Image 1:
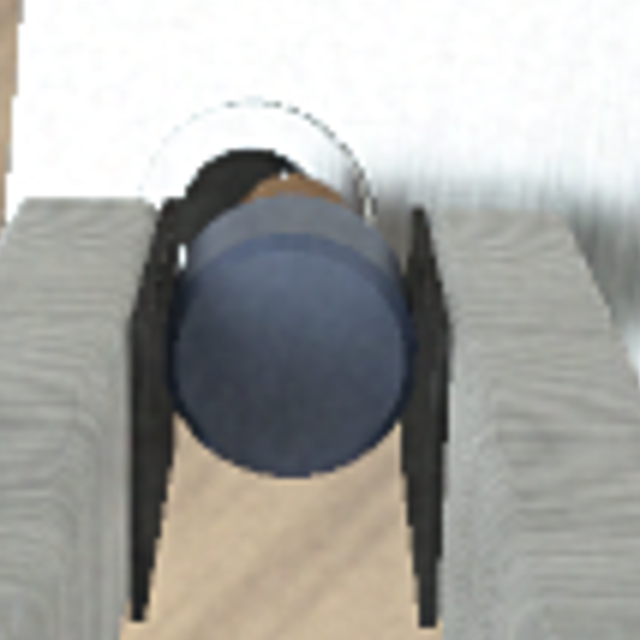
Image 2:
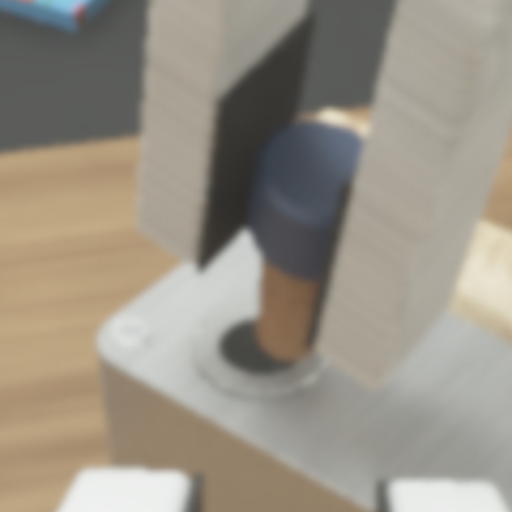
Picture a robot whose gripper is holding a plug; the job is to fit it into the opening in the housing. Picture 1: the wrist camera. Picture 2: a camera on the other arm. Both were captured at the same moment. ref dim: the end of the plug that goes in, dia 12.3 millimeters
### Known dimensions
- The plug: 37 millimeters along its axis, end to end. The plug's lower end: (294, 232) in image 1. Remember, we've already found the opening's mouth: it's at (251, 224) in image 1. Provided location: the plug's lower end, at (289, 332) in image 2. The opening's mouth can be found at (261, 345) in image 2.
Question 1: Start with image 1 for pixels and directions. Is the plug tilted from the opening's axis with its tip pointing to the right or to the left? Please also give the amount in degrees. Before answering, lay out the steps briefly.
Tip at (294, 232)
30 mm back along its center line: (291, 332)
If it were straight, that would be at (190, 267)
The difference has a component of 95.5 px to the right
At about 13.92 px/mm, that's 95.5 / 13.92 = 6.9 mm
Its rear end leans asin(6.9 / 30) = 13° that way, so its tip points to the left
So: left, 13°
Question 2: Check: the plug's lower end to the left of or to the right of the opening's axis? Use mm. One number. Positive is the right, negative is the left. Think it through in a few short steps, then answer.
Tip at (294, 232), opening at (251, 224)
Gap along the axis ≈ 5.1 mm
Pushed straight in, it lands at (308, 227)
Its miss has a component of 56.7 px to the right
Scale that way ≈ 11.47 px/mm
Offset = 56.7 / 11.47 = 4.9 mm
So: +4.9
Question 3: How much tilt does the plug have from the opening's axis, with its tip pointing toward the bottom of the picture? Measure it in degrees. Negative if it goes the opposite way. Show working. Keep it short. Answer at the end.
Tip at (294, 232)
30 mm back along its center line: (291, 332)
If it were straight, that would be at (190, 267)
The difference has a component of 64.6 px toward the bottom of the picture
At about 14.28 px/mm, that's 64.6 / 14.28 = 4.5 mm
Its rear end leans asin(4.5 / 30) = 9° that way, so its tip points toward the top of the picture
So: -9
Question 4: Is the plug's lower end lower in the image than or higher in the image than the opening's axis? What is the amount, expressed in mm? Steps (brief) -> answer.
Tip at (294, 232), opening at (251, 224)
Gap along the axis ≈ 5.1 mm
Pushed straight in, it lands at (308, 227)
Its miss has a component of 2.5 px toward the bottom of the picture
Scale that way ≈ 11.8 px/mm
Offset = 2.5 / 11.8 = 0.2 mm
So: lower, 0.2 mm
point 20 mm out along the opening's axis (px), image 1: (184, 244)
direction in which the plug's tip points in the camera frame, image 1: [-0.06, -0.31, 0.95]
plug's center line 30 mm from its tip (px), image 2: (316, 203)
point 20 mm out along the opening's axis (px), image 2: (260, 238)
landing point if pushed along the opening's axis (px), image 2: (289, 358)
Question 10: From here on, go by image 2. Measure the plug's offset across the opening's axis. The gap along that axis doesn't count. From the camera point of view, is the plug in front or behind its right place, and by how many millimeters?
In front, 2.8 mm
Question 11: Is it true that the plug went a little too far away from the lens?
No
